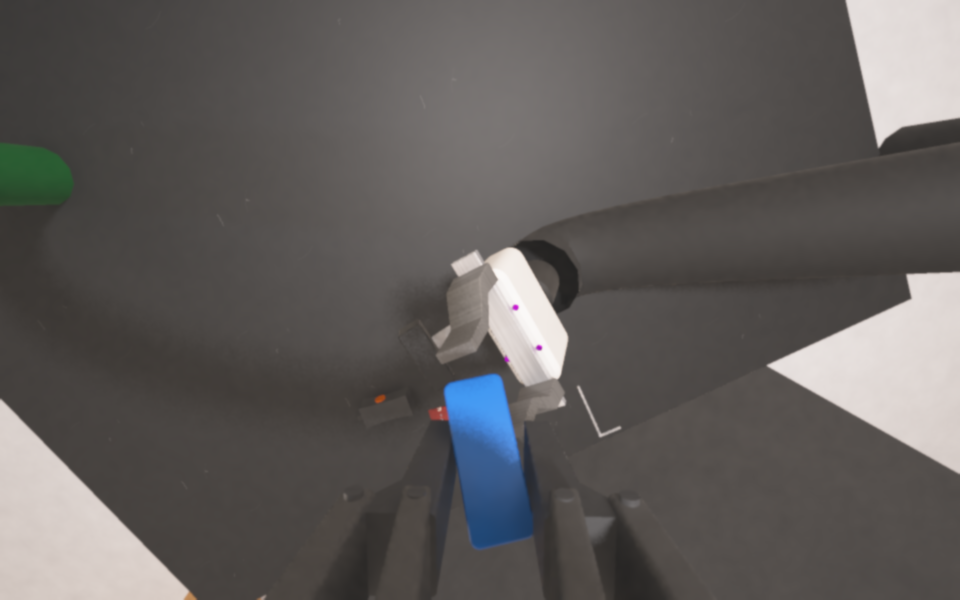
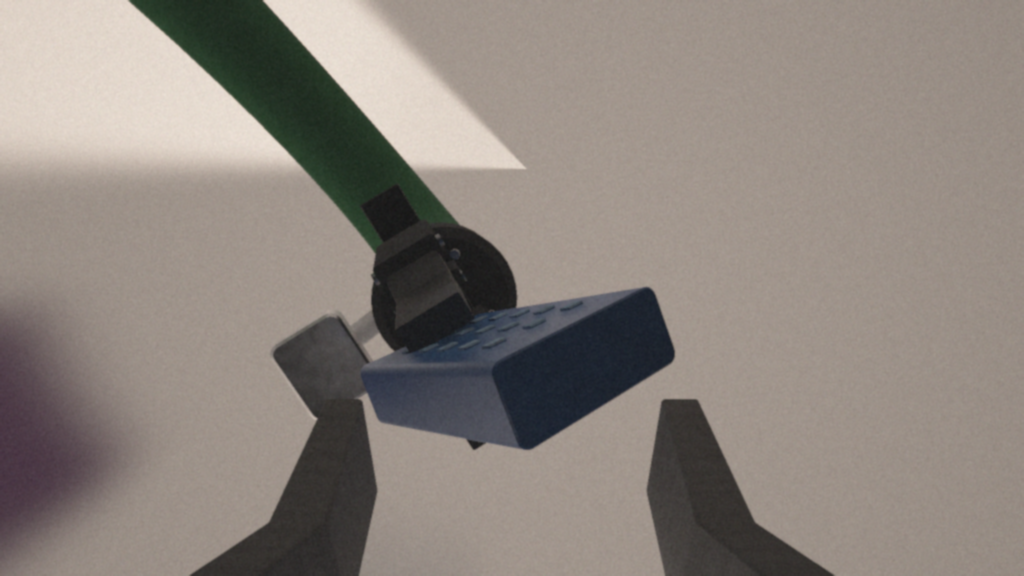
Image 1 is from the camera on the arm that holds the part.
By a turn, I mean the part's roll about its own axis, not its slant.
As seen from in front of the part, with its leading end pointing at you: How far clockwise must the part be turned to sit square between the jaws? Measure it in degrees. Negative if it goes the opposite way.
-12
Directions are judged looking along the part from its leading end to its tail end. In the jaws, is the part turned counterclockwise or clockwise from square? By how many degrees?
Clockwise, 12 degrees
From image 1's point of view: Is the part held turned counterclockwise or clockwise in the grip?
Counterclockwise
